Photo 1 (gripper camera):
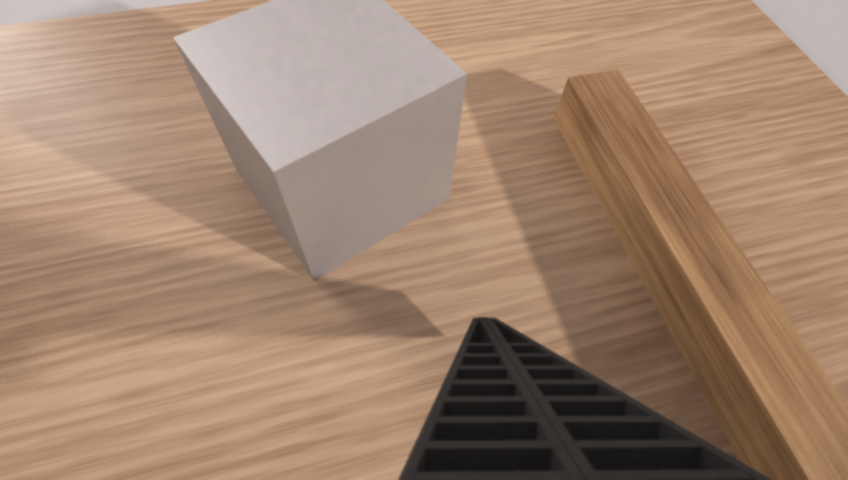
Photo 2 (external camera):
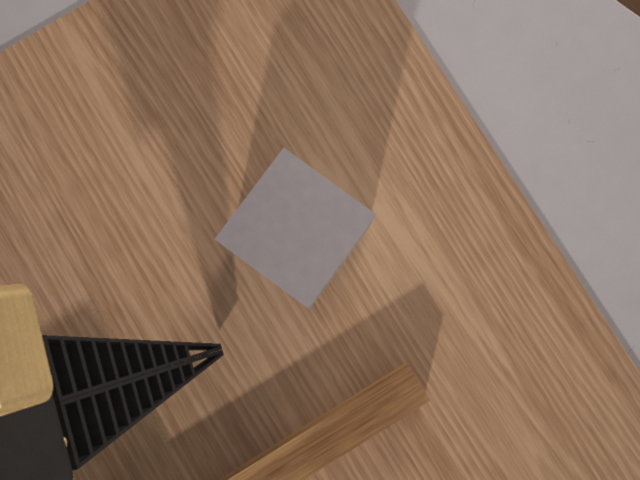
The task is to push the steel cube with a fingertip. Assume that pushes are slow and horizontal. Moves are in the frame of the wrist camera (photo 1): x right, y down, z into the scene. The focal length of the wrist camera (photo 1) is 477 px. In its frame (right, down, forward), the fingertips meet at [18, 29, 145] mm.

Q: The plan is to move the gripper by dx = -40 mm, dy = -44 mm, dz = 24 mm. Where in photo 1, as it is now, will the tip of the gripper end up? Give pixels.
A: [361, 196]

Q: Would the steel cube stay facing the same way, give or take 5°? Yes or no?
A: Yes
